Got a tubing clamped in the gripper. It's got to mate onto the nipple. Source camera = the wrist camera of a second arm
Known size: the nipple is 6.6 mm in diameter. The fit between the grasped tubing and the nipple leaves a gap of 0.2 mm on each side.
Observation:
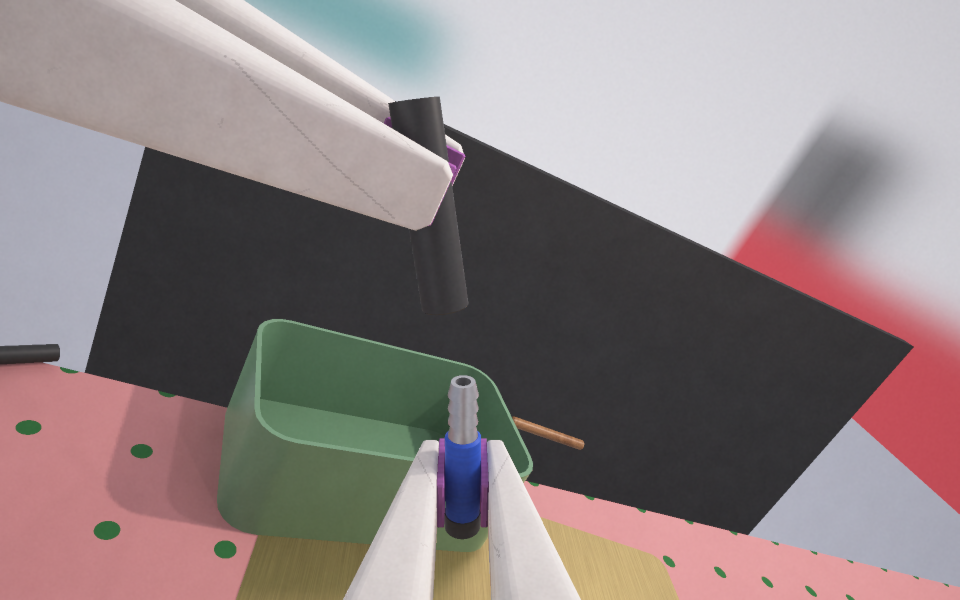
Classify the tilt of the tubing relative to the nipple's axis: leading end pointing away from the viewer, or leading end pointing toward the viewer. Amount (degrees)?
toward, 7°

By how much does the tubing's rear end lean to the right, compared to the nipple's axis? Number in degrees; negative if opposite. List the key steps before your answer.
Leading end at (445, 307)
30 mm back along its center line: (422, 154)
If it were straight, that would be at (444, 155)
The difference has a component of 22.5 px to the left
At about 5.49 px/mm, that's 22.5 / 5.49 = 4.1 mm
Its rear end leans asin(4.1 / 30) = 8° that way, so its leading end points to the right
Answer: -8

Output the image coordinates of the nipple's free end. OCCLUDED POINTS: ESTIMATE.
(463, 381)

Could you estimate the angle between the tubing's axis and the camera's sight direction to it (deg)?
73°

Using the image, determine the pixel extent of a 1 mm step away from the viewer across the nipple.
2.5

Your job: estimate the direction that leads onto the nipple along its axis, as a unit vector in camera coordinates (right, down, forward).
[-0.02, 0.92, 0.40]

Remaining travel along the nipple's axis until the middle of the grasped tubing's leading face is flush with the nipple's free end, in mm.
17.0 mm

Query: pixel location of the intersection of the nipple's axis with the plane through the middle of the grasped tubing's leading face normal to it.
(463, 308)

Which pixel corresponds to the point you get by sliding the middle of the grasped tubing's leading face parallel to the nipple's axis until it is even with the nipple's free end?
(445, 381)
